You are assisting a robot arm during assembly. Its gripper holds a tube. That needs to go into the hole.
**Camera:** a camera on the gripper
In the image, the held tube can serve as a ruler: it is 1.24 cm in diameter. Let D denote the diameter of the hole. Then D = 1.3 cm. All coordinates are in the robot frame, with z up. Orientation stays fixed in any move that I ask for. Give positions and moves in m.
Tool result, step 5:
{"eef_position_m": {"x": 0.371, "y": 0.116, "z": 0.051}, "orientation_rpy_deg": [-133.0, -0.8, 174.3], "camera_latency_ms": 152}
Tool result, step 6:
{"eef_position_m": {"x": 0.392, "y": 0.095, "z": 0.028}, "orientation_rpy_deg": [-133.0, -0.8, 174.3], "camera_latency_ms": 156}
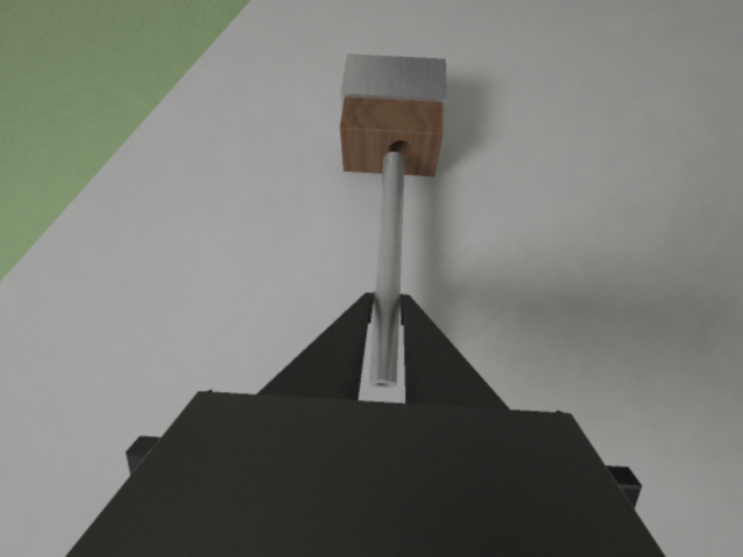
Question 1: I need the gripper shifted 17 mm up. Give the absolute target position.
{"x": 0.392, "y": 0.095, "z": 0.045}

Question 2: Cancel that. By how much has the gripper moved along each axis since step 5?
{"x": 0.021, "y": -0.021, "z": -0.023}

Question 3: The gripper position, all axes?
{"x": 0.392, "y": 0.095, "z": 0.028}
